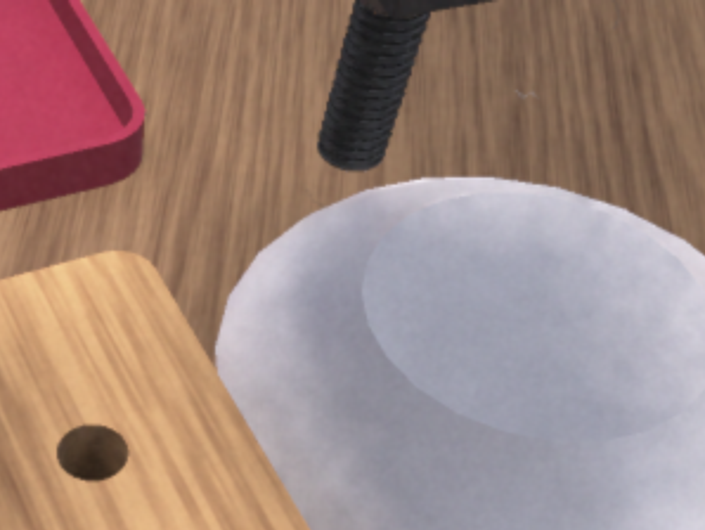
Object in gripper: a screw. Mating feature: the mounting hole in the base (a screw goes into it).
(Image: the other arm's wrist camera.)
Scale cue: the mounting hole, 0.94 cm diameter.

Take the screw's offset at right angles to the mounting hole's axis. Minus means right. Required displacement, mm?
25.9 mm
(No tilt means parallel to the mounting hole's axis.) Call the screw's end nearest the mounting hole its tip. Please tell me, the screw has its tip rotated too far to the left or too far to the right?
Too far to the left.
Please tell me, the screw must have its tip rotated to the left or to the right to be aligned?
To the right.
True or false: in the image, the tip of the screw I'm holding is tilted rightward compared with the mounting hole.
False
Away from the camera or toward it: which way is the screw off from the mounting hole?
away
